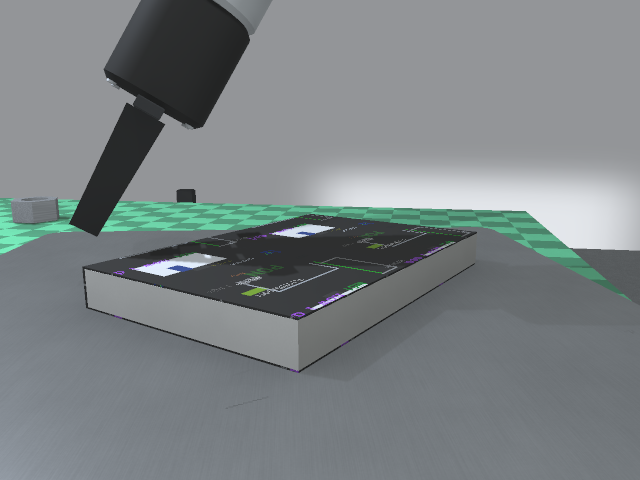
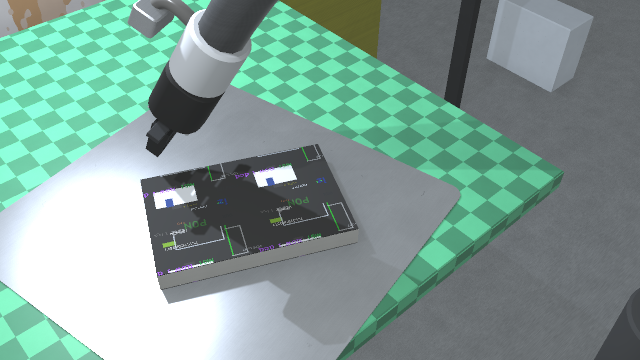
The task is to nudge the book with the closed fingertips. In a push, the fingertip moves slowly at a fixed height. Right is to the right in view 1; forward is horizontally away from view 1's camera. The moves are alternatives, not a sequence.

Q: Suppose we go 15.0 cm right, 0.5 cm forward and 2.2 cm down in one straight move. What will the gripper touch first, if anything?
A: The book

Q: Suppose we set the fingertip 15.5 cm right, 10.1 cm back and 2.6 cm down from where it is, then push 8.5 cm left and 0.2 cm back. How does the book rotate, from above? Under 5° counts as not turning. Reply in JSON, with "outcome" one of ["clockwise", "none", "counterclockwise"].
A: {"outcome": "clockwise"}

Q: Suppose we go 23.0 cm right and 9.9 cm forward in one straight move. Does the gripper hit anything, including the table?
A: No
